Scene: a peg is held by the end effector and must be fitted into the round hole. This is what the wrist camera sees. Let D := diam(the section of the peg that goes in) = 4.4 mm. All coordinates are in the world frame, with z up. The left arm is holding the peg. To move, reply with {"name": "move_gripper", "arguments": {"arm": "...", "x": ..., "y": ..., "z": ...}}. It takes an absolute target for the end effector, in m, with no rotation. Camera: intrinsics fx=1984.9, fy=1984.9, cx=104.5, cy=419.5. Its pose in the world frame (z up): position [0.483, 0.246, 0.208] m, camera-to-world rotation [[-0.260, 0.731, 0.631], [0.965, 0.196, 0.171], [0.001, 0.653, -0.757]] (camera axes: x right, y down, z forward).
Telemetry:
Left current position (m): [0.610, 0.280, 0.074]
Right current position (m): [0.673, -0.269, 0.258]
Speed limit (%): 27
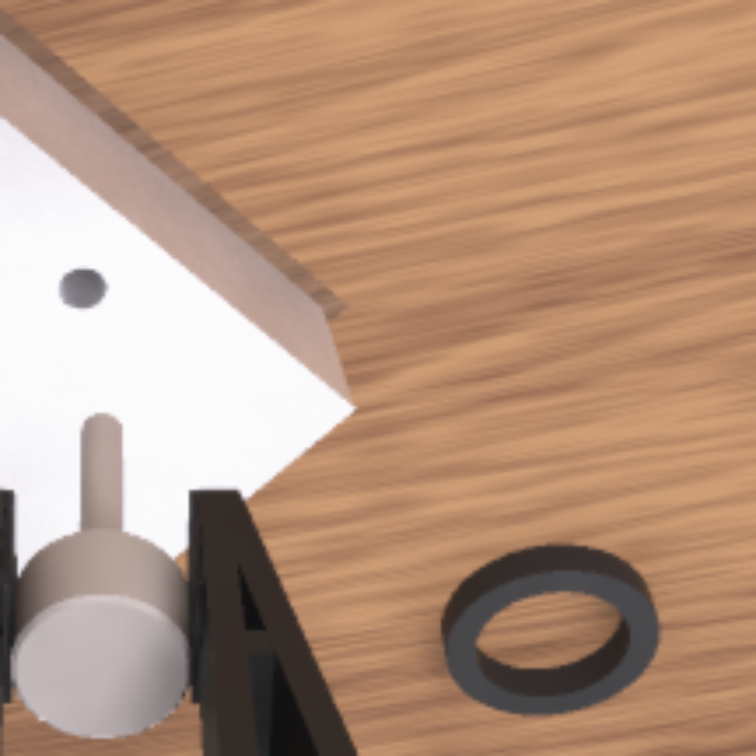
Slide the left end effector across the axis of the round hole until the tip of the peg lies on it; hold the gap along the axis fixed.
{"name": "move_gripper", "arguments": {"arm": "left", "x": 0.609, "y": 0.280, "z": 0.074}}
